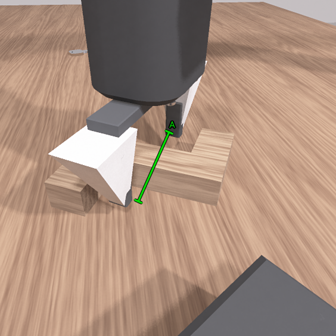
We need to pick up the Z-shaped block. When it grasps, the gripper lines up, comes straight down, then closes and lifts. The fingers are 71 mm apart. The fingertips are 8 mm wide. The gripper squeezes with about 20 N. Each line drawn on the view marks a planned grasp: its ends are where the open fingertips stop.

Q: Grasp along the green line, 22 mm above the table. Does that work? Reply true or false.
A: false
